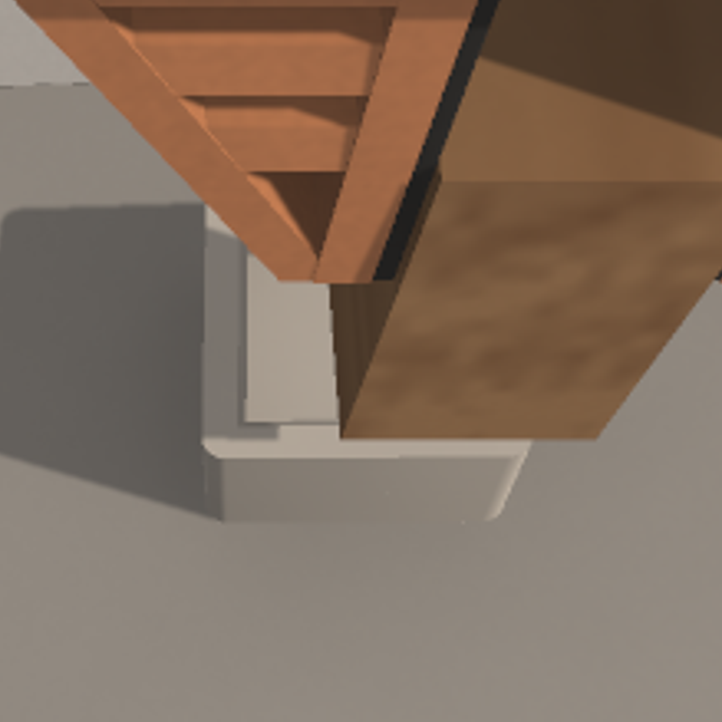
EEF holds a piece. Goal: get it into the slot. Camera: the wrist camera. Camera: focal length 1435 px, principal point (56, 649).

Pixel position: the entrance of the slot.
(363, 312)

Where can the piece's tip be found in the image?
(455, 330)

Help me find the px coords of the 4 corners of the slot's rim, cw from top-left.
(247, 215), (477, 208), (486, 415), (246, 418)

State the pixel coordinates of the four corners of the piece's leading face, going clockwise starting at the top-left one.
(324, 226), (564, 226), (595, 440), (340, 440)

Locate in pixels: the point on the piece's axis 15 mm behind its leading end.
(530, 172)

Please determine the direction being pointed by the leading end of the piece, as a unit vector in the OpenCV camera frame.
[0.00, 0.34, 0.94]

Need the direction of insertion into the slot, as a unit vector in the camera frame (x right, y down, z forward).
[0.12, 0.29, 0.95]

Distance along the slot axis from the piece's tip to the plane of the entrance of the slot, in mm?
13 mm

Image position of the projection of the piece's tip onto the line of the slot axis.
(379, 208)

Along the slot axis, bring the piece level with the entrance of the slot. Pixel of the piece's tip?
(429, 422)

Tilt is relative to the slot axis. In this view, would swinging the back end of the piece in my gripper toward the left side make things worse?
No

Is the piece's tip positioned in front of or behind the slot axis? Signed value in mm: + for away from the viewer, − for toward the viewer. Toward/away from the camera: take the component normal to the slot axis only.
-8

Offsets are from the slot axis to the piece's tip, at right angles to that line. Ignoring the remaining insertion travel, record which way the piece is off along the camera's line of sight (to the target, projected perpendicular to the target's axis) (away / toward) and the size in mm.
Toward, 8 mm

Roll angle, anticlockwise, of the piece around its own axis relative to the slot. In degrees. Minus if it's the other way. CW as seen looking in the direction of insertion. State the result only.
3

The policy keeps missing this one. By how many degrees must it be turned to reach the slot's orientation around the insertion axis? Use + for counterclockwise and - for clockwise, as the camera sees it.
-3°

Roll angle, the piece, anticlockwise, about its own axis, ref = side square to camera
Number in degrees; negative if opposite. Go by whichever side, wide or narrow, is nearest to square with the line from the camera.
27

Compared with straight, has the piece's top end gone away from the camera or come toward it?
Away

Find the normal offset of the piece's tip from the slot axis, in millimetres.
10

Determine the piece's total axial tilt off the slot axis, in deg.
8
